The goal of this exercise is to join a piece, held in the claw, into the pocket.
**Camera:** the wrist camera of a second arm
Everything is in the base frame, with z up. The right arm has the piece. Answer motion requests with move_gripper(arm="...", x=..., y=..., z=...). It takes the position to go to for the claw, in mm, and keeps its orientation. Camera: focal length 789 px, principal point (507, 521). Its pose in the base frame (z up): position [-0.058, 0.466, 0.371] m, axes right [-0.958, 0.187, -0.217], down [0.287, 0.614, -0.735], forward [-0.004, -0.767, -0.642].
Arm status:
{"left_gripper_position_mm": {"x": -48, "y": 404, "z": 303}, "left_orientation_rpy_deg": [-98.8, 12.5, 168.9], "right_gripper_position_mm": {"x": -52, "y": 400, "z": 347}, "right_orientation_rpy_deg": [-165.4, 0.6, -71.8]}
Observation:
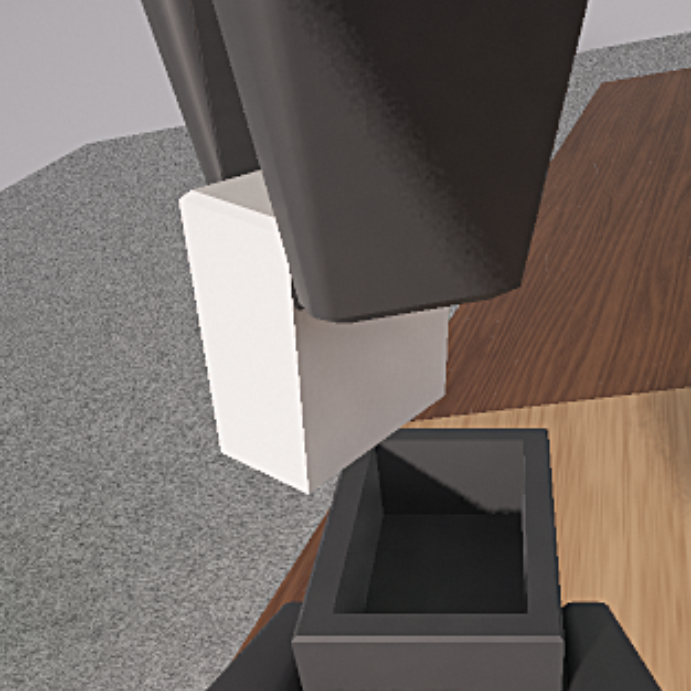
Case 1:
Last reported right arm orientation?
[-165.4, 0.6, -71.8]
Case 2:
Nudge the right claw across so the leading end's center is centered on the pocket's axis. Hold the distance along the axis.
move_gripper(arm="right", x=-60, y=403, z=345)
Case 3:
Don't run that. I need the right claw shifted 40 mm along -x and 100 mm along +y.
move_gripper(arm="right", x=-92, y=500, z=347)
